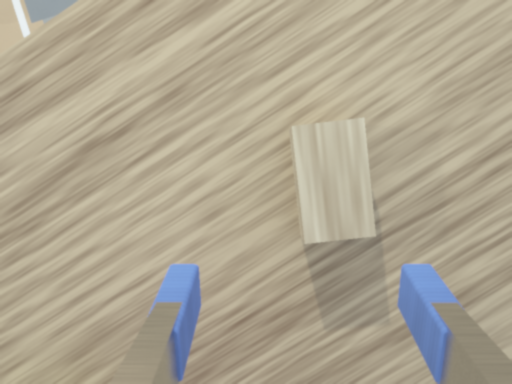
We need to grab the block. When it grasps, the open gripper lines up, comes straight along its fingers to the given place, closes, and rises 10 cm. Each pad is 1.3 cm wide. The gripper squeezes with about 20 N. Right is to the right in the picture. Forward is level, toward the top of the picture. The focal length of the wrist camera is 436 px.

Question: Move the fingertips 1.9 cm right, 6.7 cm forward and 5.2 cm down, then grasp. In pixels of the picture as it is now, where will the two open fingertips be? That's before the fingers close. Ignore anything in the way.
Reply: [262, 100] and [411, 98]

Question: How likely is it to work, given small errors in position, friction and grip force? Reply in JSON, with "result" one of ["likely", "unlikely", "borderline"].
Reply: {"result": "unlikely"}

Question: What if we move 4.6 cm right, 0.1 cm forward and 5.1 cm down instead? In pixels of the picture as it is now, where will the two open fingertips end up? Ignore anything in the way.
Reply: [321, 252] and [469, 252]

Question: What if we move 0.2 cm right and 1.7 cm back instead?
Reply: [207, 336] and [404, 337]
